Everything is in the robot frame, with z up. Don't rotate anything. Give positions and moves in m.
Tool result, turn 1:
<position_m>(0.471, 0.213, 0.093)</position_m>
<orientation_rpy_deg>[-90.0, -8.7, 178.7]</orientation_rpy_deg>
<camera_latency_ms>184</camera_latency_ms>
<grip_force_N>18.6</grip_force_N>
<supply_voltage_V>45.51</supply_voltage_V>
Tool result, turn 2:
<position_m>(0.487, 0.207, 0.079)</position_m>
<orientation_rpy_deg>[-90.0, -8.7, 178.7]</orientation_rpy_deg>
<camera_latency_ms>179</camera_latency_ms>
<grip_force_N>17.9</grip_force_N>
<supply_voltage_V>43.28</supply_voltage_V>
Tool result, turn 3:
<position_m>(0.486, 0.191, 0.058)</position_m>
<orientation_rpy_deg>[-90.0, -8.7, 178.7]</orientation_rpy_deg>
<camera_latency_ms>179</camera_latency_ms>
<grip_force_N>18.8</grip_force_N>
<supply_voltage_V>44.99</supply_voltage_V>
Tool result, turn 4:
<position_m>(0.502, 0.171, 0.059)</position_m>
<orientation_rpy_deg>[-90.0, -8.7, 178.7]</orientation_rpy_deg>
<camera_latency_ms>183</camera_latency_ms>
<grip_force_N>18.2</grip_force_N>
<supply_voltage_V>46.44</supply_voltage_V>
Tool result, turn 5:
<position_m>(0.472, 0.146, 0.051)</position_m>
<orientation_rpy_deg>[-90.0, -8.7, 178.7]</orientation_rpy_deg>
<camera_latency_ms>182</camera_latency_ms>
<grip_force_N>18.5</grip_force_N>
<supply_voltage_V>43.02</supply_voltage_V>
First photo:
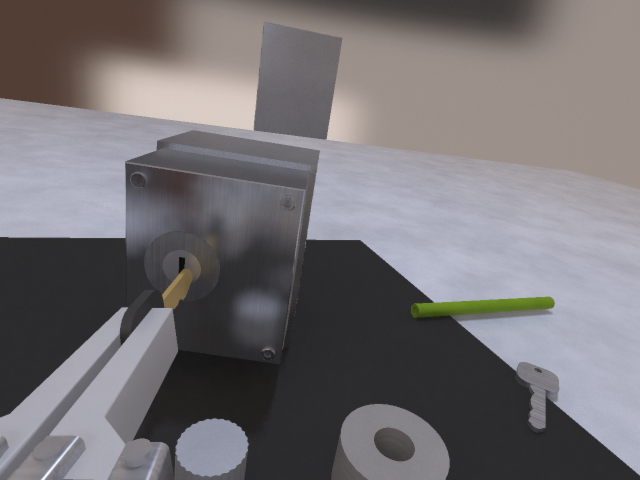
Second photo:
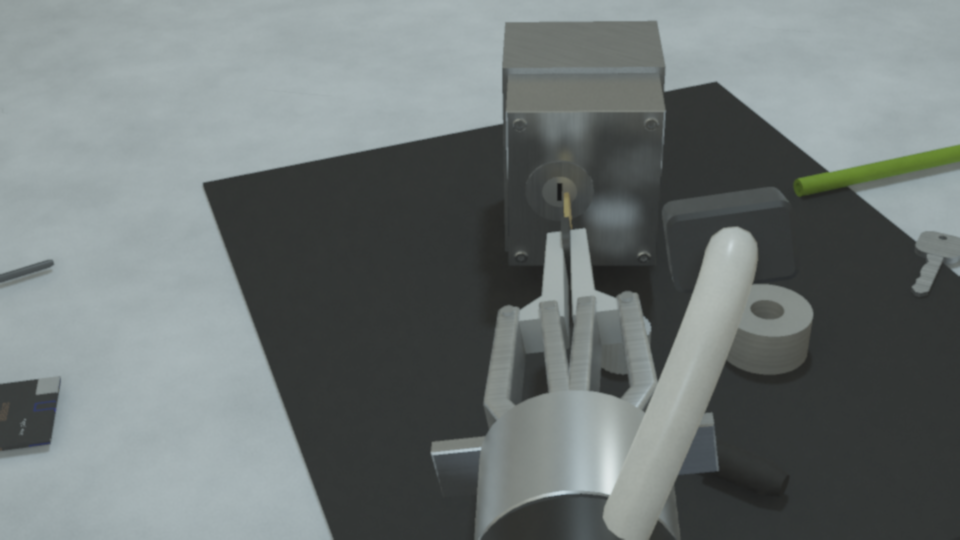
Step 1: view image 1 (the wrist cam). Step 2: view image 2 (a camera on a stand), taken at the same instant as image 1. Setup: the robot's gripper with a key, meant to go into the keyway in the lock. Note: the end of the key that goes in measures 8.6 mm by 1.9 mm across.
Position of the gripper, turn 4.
(0.502, 0.171, 0.059)
